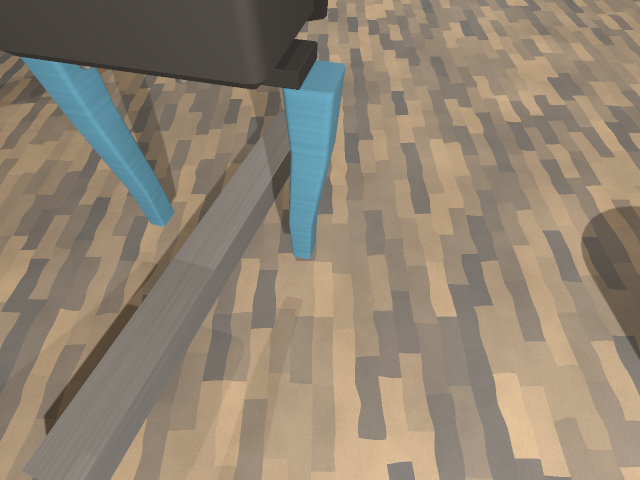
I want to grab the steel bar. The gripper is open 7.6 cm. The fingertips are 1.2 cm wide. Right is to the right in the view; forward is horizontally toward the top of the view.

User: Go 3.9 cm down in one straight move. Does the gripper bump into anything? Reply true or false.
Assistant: true
